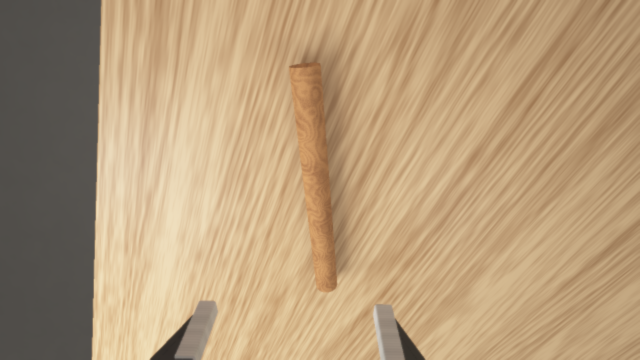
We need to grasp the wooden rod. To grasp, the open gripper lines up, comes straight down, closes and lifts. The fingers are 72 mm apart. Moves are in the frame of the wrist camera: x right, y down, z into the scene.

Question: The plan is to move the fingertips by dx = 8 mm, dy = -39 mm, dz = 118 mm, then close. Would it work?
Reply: Yes

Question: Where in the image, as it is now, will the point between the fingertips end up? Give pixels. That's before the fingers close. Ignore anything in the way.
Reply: (316, 202)

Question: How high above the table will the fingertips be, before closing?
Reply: 11 mm

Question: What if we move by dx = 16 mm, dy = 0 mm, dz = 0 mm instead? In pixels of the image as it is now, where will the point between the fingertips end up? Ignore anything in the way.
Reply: (330, 307)

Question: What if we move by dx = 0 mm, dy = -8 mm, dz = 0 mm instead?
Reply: (295, 289)

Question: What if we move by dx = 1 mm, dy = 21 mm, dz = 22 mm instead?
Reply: (300, 329)

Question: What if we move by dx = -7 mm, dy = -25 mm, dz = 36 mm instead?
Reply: (289, 237)

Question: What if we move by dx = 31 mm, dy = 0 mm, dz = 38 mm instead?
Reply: (352, 280)

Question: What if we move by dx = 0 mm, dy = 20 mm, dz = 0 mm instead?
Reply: (295, 351)

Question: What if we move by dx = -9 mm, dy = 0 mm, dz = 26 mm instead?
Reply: (283, 287)
